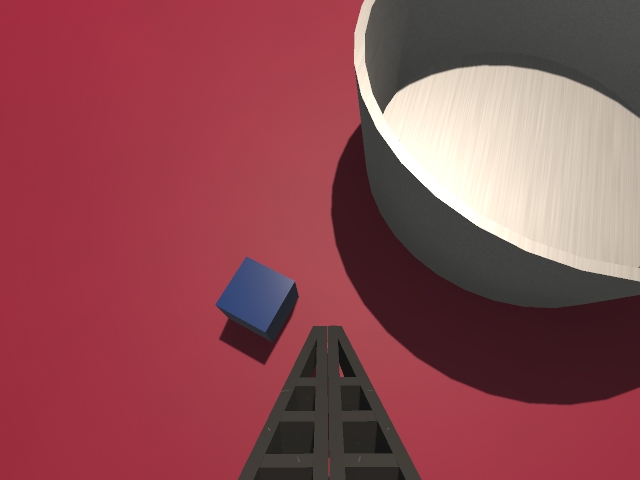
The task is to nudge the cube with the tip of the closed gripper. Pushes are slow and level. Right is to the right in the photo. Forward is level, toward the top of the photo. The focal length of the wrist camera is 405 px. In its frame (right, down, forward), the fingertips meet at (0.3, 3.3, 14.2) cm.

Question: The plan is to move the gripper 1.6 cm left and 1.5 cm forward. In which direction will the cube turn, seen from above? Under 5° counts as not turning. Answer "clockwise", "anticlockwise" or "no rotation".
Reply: anticlockwise

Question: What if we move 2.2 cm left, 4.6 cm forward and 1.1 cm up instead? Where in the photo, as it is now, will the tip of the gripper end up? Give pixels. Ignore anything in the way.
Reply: (267, 205)

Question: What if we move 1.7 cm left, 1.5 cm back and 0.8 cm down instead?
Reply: (278, 381)

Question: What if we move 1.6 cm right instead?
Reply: (373, 335)
